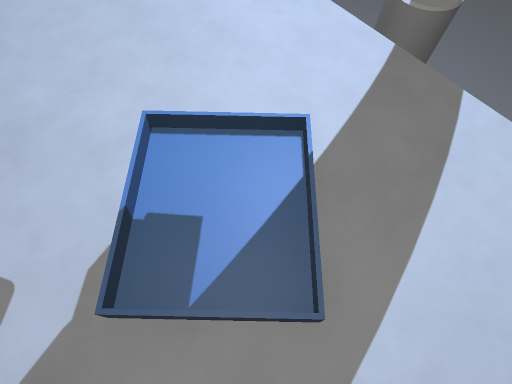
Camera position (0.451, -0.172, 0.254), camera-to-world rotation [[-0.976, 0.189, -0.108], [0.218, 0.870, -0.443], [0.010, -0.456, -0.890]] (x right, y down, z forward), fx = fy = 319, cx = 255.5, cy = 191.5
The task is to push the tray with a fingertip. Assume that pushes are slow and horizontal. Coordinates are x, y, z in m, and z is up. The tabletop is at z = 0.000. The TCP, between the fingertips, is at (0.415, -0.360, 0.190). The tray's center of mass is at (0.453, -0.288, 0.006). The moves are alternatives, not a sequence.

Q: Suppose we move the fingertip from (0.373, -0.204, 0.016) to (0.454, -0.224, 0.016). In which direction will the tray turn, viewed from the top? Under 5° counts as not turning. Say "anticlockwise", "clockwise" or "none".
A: clockwise

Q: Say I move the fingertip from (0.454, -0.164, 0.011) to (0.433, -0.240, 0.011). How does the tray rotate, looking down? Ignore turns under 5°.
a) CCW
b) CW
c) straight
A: a

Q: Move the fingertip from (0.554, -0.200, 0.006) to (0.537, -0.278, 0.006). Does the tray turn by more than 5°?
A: Yes

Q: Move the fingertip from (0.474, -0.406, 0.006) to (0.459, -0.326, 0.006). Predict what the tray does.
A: It slides along with almost no turn.

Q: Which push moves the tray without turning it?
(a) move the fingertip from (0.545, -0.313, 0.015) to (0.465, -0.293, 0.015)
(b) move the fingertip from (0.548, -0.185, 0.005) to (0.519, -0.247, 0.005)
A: (a)

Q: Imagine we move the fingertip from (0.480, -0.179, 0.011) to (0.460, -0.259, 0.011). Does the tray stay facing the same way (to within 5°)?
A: Yes

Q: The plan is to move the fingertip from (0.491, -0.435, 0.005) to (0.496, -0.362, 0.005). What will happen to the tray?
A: It slides, and turns counterclockwise by about 5° (seen from above).

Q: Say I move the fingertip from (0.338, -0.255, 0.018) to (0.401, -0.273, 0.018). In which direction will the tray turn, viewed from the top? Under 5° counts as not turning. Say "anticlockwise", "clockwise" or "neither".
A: neither

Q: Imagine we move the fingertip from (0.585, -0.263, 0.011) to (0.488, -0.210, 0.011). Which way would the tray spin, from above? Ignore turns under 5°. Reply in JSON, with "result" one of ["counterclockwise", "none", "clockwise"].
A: {"result": "counterclockwise"}

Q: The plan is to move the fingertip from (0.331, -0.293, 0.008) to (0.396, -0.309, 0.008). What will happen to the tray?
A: It slides, and turns counterclockwise by about 5° (seen from above).

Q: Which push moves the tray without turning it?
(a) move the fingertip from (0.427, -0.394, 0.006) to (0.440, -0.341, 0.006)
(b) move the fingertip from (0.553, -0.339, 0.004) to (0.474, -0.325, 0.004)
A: (a)

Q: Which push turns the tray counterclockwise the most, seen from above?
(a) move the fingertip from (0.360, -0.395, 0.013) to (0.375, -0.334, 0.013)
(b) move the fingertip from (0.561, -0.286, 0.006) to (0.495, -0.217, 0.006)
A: (b)

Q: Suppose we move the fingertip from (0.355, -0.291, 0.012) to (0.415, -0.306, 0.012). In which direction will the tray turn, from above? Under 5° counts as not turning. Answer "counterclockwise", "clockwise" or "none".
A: counterclockwise
